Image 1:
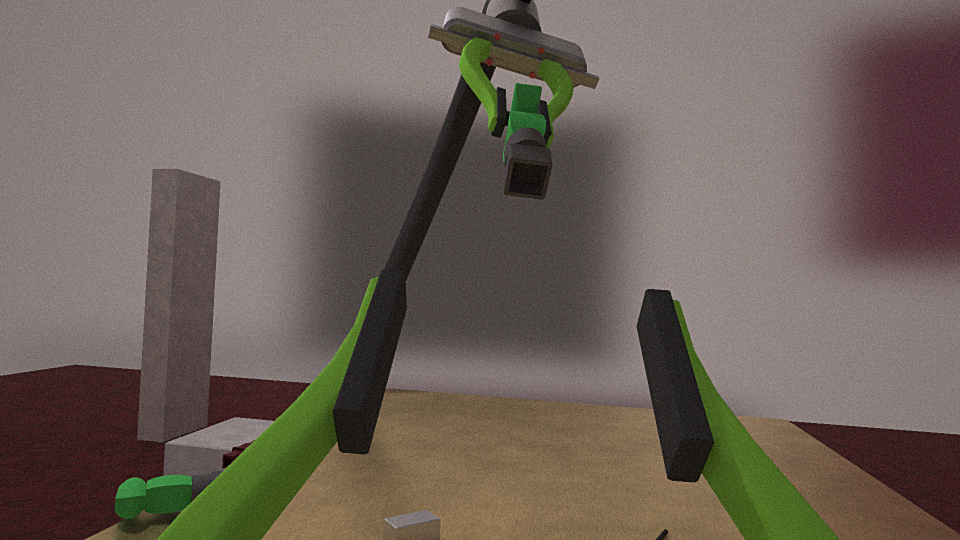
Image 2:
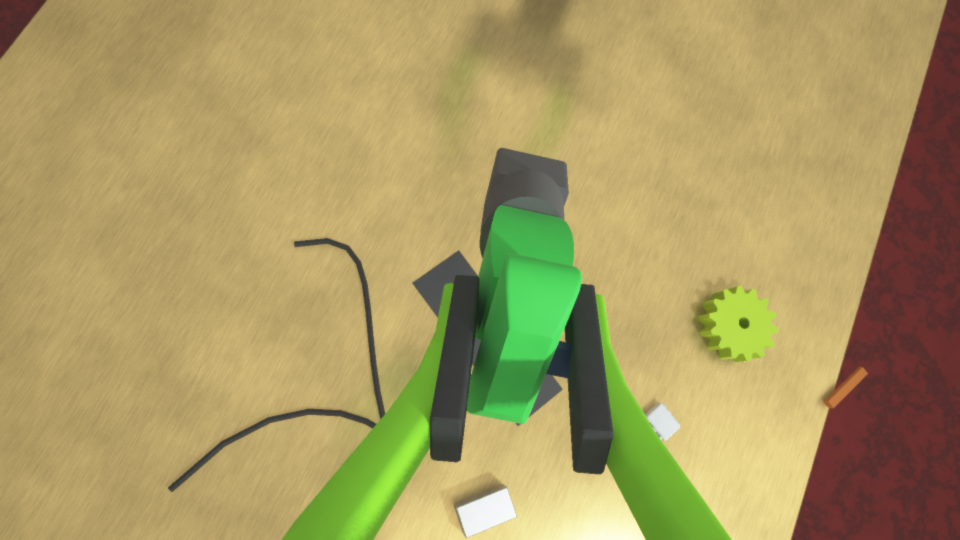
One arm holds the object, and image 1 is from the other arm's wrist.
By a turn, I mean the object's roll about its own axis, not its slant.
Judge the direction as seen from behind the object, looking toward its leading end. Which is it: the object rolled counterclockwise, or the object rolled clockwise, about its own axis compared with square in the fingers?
Clockwise
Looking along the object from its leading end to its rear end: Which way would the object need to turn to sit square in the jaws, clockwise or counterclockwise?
Clockwise
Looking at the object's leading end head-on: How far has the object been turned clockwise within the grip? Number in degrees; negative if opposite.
-10
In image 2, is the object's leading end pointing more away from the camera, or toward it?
Away
